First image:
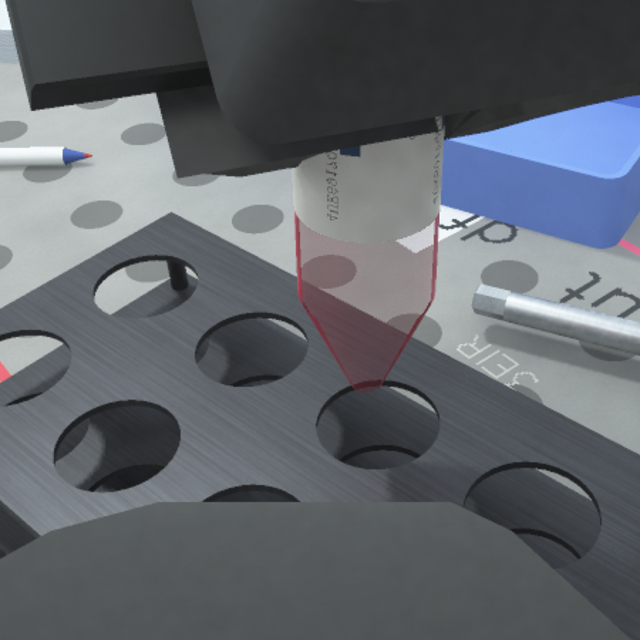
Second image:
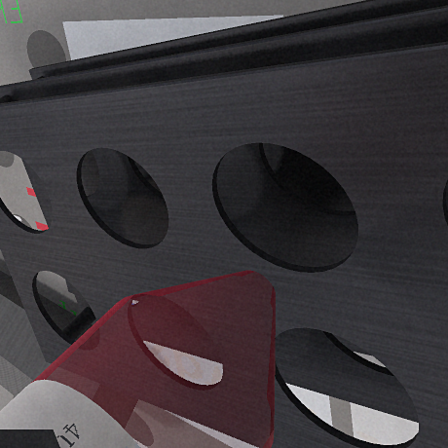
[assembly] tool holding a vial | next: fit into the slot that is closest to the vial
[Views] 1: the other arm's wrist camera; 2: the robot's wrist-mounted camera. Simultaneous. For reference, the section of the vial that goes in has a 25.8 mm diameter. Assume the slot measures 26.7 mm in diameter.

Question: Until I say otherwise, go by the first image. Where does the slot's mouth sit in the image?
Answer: (378, 422)
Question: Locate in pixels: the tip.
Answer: (366, 381)
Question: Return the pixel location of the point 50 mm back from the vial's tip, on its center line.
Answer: (367, 163)
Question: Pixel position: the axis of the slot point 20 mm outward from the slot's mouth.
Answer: (374, 352)
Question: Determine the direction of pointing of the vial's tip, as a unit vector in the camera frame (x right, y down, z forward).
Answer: [-0.01, 0.82, 0.57]
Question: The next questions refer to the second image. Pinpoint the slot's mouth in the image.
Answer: (278, 208)
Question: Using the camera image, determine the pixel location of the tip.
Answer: (256, 288)
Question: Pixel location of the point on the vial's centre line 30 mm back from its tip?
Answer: (154, 411)
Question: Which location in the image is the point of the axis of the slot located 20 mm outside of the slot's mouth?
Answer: (226, 269)
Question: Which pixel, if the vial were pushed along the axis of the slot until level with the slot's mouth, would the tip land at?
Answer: (298, 234)
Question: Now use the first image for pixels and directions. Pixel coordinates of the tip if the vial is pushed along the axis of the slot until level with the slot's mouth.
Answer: (369, 440)
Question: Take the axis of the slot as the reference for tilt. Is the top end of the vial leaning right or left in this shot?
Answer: Right.
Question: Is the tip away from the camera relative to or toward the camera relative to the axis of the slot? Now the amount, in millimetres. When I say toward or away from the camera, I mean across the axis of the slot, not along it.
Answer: Toward, 5.2 mm
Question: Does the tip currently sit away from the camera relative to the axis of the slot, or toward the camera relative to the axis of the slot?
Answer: Toward
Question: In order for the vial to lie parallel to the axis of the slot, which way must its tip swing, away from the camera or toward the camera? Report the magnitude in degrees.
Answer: Away, 1 degree
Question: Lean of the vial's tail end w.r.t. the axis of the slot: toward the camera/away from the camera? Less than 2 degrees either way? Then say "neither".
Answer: neither
